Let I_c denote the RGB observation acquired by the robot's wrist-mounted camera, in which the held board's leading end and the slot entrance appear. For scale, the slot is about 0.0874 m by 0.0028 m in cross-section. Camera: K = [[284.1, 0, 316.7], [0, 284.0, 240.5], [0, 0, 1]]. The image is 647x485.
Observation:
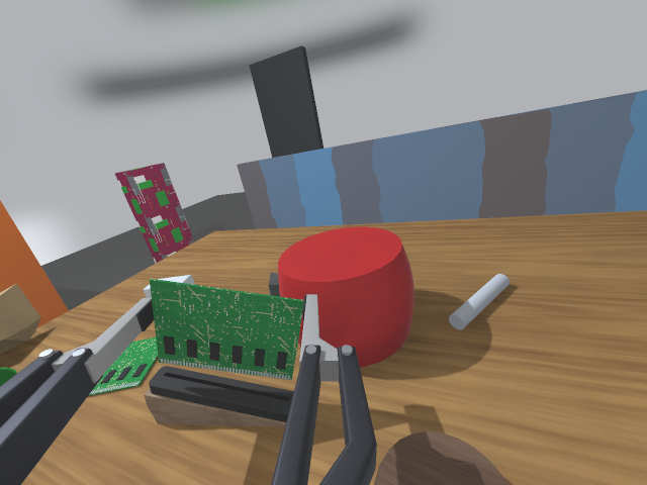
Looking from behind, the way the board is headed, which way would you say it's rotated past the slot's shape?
Counterclockwise.
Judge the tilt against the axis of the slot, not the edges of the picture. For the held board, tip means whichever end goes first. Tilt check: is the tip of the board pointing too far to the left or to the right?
left
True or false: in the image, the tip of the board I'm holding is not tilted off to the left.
False
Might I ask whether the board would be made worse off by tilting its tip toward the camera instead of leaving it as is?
No
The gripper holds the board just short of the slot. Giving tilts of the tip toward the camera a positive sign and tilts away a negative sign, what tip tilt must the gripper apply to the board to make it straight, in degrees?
+2.3°
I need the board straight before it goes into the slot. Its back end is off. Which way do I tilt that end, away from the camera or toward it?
Away from the camera.
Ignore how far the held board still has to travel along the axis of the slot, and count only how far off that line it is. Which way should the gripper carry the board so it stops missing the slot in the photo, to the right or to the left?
It should carry it to the left.
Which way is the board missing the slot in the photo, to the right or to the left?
It's missing it to the right.
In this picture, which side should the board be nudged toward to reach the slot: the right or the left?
It should be nudged toward the left.
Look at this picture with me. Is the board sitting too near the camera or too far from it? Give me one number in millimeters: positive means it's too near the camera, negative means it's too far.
-1.3 mm
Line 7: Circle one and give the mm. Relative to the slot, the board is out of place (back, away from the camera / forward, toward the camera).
Back, away from the camera, 1.3 mm
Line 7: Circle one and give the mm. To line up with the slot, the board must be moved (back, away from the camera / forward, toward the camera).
Forward, toward the camera, 1.3 mm
